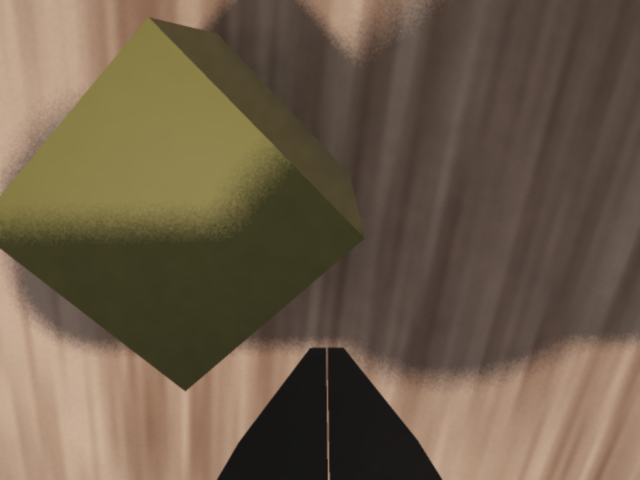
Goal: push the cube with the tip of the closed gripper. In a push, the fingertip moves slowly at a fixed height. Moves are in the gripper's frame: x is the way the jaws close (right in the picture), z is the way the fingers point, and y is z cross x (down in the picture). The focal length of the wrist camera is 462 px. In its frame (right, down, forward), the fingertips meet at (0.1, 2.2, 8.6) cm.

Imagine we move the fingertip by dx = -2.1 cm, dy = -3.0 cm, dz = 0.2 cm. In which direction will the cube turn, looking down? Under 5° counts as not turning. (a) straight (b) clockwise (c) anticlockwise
b

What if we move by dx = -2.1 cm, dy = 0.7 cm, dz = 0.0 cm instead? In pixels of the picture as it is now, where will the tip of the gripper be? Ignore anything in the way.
(219, 385)

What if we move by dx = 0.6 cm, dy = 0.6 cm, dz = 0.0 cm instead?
(356, 380)

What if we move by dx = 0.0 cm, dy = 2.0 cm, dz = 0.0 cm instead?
(328, 433)

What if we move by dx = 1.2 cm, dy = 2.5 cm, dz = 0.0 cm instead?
(385, 451)

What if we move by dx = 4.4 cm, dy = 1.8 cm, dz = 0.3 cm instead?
(538, 411)

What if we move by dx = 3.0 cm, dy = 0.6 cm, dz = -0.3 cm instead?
(489, 392)
